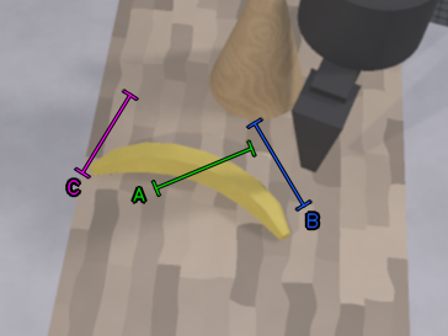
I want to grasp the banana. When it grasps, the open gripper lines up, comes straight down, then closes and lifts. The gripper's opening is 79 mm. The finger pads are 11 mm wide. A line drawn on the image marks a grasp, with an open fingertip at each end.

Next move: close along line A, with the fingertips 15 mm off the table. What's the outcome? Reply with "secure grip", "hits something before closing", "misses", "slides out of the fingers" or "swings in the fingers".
slides out of the fingers
